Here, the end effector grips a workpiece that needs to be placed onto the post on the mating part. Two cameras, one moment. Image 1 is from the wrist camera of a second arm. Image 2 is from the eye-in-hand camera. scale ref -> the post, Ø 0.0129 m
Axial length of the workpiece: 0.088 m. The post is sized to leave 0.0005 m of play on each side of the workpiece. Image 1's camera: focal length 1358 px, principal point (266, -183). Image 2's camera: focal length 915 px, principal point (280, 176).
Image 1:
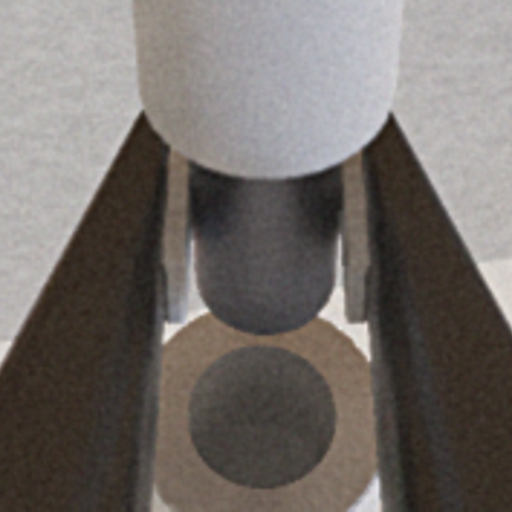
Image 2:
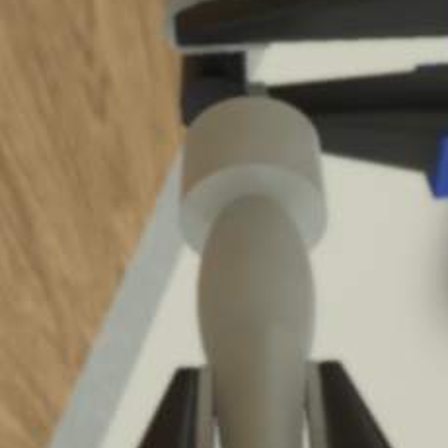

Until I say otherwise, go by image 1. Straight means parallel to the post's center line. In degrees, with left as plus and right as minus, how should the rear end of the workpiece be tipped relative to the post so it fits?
-2°
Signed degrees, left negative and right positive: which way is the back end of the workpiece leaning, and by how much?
-2°
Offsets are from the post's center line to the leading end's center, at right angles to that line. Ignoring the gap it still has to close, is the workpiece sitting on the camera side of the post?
Yes
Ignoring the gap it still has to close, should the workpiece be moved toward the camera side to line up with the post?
No
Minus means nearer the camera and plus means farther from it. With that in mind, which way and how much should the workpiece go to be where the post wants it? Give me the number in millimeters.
+6 mm
